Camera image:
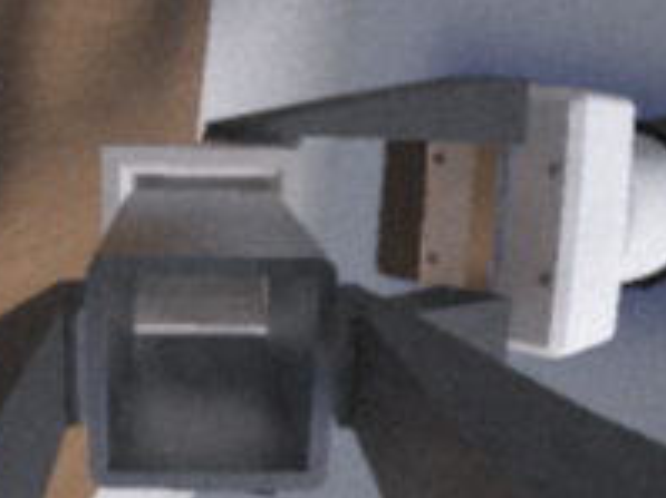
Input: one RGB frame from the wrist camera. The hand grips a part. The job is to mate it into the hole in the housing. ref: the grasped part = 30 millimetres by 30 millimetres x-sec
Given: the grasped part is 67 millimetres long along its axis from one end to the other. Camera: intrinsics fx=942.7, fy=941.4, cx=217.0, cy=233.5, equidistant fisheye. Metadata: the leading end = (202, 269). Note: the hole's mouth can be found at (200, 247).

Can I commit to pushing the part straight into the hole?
Yes. It's lined up and straight, so slide it straight in.

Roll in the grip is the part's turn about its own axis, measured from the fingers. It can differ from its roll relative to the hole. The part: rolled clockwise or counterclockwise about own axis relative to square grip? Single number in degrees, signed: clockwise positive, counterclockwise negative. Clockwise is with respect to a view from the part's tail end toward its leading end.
0.0
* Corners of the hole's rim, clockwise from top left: (129, 175), (273, 177), (269, 316), (129, 315)
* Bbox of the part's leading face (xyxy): [123, 189, 283, 345]
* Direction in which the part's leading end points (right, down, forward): [-0.03, -0.16, 0.99]
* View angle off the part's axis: 11.4 degrees
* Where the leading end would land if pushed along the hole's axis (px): (200, 248)
